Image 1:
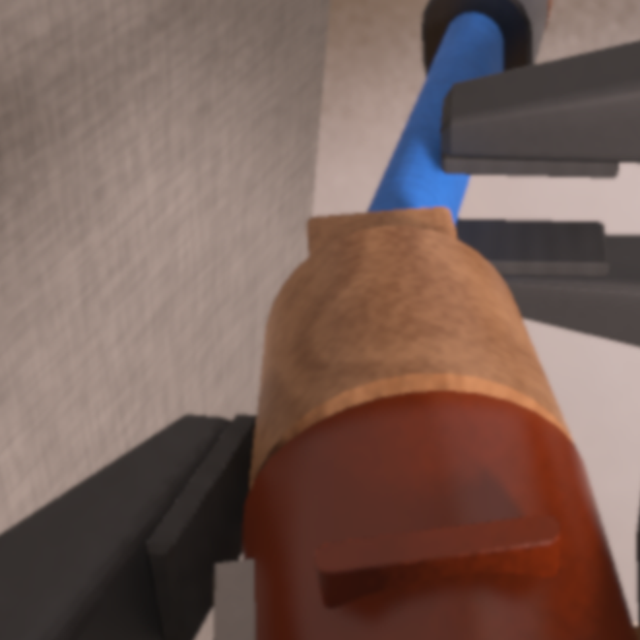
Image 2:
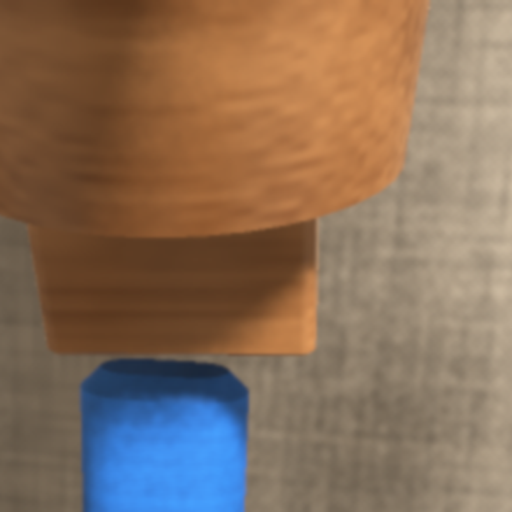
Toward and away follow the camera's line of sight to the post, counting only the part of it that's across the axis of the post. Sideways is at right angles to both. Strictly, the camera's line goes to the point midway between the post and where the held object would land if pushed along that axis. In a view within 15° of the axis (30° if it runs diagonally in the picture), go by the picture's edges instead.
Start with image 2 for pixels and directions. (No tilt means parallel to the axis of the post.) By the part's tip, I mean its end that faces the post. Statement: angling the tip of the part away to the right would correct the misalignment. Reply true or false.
false
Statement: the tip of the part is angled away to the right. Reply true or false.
true
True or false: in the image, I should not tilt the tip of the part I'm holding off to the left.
False
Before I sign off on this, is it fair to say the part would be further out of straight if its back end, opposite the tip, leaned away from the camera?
No
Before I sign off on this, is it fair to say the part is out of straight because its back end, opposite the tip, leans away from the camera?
No
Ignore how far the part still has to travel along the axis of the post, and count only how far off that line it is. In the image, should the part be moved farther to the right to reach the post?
No
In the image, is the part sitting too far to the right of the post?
Yes
